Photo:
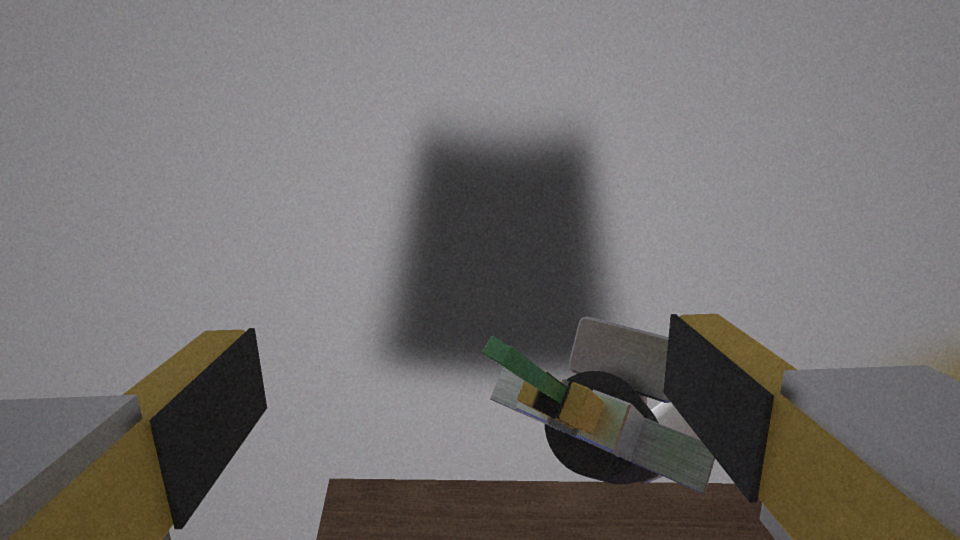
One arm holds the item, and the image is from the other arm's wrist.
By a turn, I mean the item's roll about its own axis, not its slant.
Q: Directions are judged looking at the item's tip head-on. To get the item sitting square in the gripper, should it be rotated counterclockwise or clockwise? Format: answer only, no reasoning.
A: Counterclockwise
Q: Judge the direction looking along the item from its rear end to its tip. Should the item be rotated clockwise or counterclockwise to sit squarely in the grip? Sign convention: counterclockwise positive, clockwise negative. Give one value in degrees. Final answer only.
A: -9
